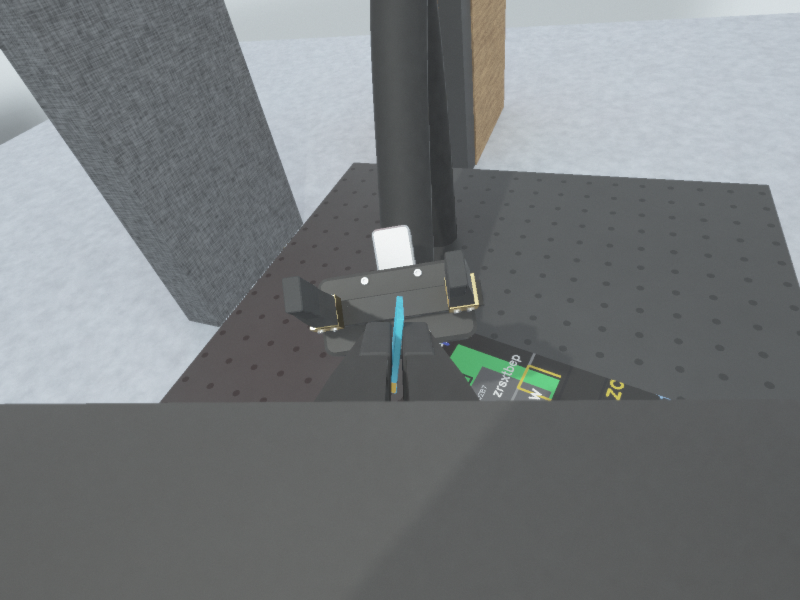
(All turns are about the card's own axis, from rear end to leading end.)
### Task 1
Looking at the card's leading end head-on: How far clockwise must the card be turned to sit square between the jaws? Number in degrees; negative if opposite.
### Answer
+6

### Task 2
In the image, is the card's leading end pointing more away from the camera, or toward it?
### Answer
away

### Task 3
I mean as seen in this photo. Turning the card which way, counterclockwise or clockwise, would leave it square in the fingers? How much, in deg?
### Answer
6° counterclockwise

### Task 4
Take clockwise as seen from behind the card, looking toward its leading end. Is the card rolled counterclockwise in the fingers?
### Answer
no
